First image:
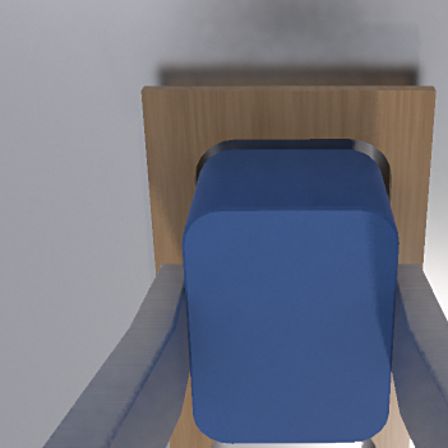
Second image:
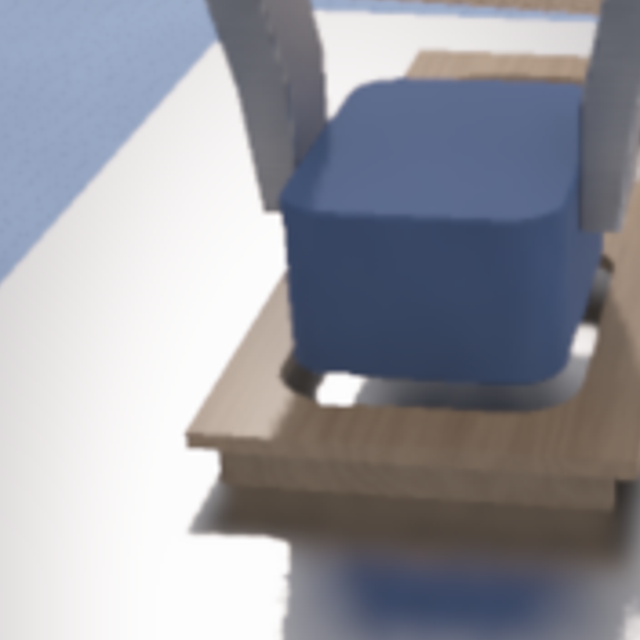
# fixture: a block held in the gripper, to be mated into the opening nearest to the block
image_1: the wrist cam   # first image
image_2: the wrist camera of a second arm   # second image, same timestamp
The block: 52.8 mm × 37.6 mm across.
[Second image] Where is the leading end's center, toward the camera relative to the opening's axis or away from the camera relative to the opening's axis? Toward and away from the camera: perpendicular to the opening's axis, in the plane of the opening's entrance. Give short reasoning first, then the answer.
The second image: leading end at (456, 299), opening at (455, 316)
The first image: leading end at (290, 259), opening at (293, 256)
Let g be the gap along the axis, d the offset away from the second image's camera, and s the offset to the right in the second image
s ≈ 0.2 mm
In the second image it looks 2.4 mm out along the axis: 0.91 g + 0.42 d = 2.4
In the first image it looks 0.6 mm out along the axis: 0.57 g + 0.8 d + 0.16 s = 0.6
Solving: g = 3.4 mm, d = -1.7 mm
Final answer: toward

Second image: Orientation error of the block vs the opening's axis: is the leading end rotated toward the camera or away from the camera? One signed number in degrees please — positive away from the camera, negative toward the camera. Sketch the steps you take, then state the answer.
If it were straight, the block would be seen about 66° from end-on
It's seen about 66° from end-on
Its tail end leans 66 - 66 = 0°
Final answer: 0

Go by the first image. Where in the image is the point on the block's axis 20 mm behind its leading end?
(290, 323)

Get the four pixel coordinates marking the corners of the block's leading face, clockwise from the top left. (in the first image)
(200, 150), (380, 150), (371, 354), (210, 355)

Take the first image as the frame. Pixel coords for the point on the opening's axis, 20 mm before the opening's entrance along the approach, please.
(293, 318)

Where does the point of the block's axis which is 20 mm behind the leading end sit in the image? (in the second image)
(450, 164)

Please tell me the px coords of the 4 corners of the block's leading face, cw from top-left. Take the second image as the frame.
(370, 223), (605, 234), (558, 389), (286, 373)

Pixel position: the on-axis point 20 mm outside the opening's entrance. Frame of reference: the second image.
(450, 183)

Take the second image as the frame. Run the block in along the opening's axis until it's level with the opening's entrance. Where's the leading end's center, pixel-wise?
(457, 321)

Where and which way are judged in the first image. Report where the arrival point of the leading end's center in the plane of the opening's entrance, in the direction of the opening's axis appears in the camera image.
(290, 249)
